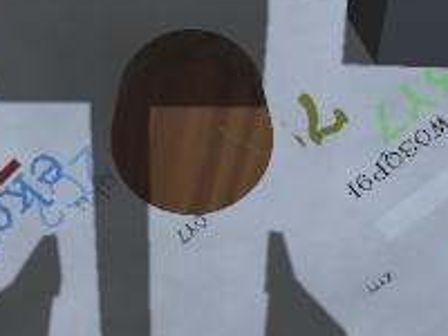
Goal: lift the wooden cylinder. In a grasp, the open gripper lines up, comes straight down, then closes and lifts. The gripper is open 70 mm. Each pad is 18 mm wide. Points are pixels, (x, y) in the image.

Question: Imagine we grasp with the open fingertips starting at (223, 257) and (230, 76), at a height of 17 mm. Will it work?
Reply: No
